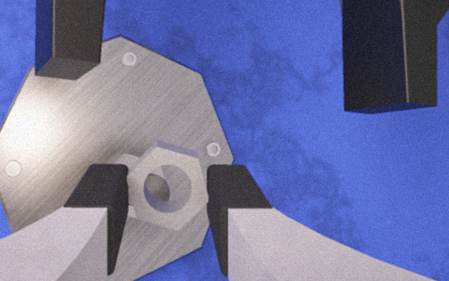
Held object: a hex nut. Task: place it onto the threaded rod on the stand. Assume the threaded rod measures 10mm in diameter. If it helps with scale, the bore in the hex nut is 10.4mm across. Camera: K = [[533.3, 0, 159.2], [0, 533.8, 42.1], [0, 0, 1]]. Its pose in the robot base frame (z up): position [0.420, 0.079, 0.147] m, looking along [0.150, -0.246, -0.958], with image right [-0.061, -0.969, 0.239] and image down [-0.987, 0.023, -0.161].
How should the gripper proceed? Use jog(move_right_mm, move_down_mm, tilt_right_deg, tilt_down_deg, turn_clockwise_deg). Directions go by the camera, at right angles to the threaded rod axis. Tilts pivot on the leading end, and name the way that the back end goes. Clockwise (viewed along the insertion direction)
jog(-1.3, 4.6, 15, -9, 0)
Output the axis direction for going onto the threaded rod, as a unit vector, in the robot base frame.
[0.00, 0.00, -1.00]
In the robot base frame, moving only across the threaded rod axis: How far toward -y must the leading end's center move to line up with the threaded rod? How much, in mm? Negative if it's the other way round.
-1.5
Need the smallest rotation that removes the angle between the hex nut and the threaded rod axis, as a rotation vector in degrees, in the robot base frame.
[15, 8, 0]
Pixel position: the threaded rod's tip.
x=151, y=194
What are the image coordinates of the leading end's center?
x=167, y=178
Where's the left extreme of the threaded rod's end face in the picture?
x=132, y=194
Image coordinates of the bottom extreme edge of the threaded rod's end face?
x=151, y=214
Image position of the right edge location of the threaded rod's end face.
x=170, y=193
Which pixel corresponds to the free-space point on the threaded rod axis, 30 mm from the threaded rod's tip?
x=186, y=211
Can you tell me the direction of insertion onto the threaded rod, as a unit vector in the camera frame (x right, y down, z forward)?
[-0.24, 0.16, 0.96]
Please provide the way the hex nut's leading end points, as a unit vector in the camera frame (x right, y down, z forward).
[0.02, 0.01, 1.00]
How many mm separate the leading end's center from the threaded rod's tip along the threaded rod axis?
Unclear when looking along the axis: probably 5 to 20 mm. A side view would settle it.
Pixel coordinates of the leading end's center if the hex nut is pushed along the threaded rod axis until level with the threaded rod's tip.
x=156, y=175
